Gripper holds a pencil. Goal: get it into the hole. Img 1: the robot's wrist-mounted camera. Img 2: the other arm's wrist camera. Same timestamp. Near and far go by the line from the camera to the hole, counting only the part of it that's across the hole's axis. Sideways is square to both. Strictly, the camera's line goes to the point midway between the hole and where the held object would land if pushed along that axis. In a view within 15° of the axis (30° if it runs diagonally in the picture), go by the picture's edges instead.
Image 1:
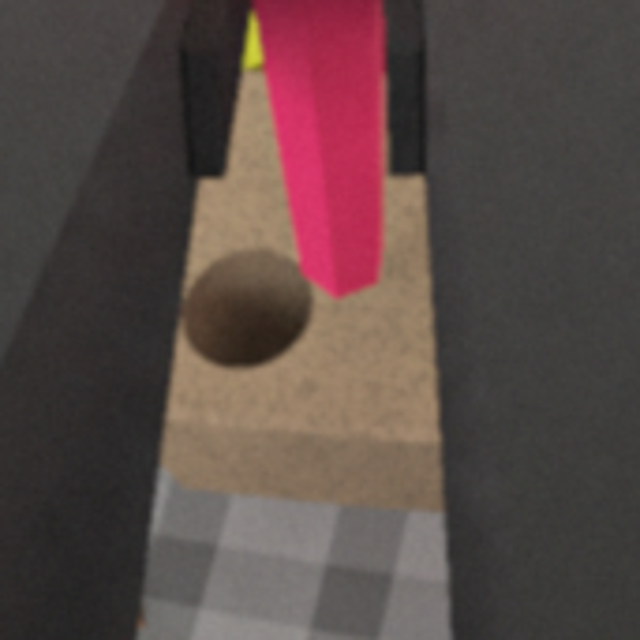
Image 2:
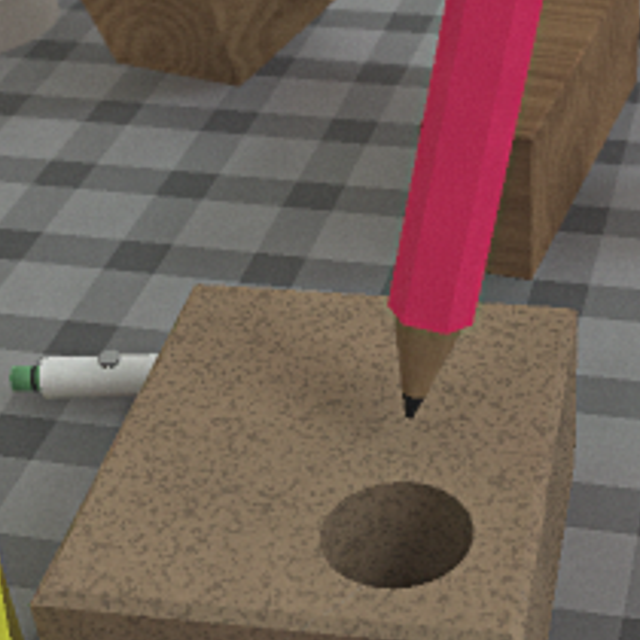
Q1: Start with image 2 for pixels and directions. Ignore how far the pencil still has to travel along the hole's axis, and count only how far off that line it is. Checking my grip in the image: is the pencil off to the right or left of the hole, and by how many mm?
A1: Right, 2.5 mm
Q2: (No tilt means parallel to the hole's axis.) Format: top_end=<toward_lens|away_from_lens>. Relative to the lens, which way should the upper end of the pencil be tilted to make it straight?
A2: top_end=toward_lens
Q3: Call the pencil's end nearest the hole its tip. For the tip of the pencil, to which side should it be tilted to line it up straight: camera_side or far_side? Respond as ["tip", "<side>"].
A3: ["tip", "far_side"]
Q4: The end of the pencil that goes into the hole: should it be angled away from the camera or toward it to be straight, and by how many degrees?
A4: Away from the camera, 11°
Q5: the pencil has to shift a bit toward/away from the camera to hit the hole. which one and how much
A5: toward, 14.6 mm
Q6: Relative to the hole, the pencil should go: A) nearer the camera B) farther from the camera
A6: A
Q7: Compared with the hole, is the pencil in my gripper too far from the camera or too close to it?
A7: It's too far from the camera.
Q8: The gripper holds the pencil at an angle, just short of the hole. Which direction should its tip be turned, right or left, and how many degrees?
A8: Right, 14 degrees
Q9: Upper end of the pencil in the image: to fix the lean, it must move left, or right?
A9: left
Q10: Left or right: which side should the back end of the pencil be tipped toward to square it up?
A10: Left
